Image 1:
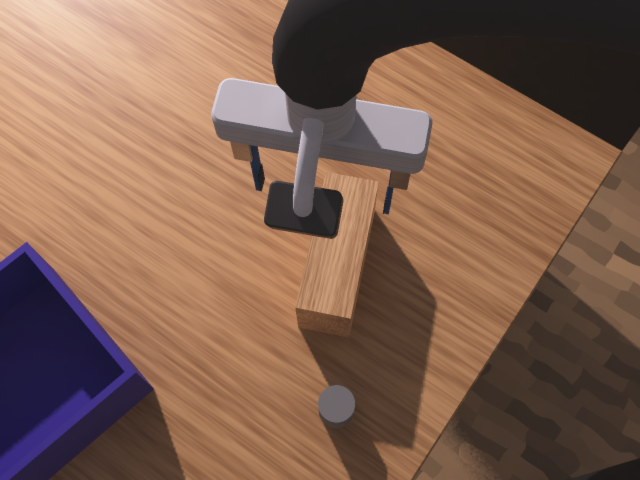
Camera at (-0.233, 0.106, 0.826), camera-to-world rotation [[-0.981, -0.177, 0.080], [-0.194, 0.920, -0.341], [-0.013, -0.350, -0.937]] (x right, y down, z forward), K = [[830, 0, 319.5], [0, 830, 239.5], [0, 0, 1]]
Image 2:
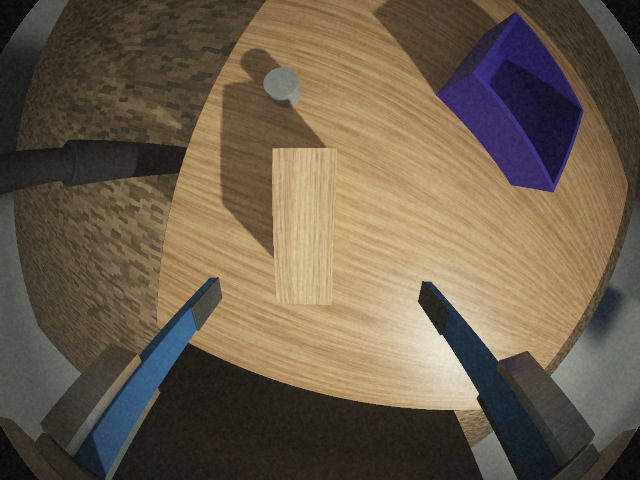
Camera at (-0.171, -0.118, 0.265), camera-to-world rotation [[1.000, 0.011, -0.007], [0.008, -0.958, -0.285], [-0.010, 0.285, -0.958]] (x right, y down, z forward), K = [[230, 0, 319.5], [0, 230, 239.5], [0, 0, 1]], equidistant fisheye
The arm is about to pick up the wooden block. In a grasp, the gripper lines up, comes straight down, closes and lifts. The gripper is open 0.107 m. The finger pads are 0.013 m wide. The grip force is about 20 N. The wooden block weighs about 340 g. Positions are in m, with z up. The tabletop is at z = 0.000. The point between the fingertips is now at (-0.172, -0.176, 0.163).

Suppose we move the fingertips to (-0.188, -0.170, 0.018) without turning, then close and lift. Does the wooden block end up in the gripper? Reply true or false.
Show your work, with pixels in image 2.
Open fingertips: (259, 220) and (355, 222)
Their height above the table: 0.018 m
Way in: clear.
The fingers overlap it by 0.056 m from their tips.
Width at the pads: 0.052 m
Once gripped, the pads press on it head-on.
Weight: about 340 g
Center of mass: (306, 223), 0.001 m horizontally from the middle of where it's gripped
The pads can hold that.
Answer: true

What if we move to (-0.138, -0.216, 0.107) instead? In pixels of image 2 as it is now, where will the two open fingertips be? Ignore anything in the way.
(295, 301) and (422, 299)

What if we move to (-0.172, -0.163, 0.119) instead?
(243, 240) and (398, 243)
